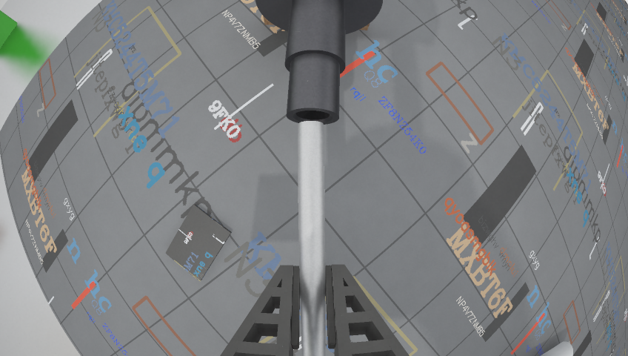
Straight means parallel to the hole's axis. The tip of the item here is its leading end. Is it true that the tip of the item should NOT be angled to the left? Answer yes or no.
yes
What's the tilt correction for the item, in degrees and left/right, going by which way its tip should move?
3° right
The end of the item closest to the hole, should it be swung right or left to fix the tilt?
It should be swung right.
